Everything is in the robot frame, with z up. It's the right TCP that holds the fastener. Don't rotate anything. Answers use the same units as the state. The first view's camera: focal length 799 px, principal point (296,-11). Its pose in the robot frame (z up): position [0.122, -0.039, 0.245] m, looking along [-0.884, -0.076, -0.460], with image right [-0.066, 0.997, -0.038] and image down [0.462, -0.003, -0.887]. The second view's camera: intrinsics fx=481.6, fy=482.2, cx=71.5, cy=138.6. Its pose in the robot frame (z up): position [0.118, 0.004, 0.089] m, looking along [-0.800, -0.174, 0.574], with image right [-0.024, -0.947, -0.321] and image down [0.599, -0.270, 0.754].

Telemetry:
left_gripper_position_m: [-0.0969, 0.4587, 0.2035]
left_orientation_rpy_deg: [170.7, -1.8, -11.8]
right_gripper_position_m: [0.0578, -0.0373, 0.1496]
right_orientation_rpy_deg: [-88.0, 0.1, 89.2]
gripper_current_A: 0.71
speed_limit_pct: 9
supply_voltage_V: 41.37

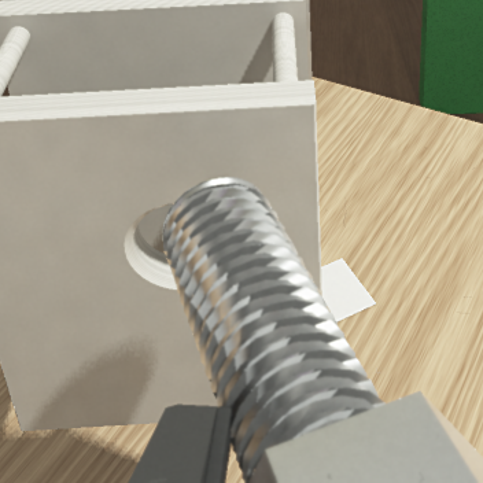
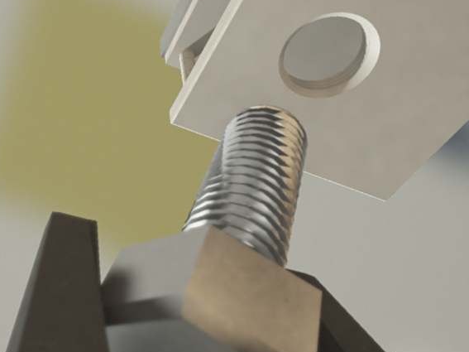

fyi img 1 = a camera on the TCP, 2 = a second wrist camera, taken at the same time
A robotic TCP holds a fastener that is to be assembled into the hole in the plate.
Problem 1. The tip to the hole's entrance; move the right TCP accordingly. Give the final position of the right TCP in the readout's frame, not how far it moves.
[0.0441, -0.0477, 0.1294]
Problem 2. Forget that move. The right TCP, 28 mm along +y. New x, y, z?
[0.0578, -0.0093, 0.1496]
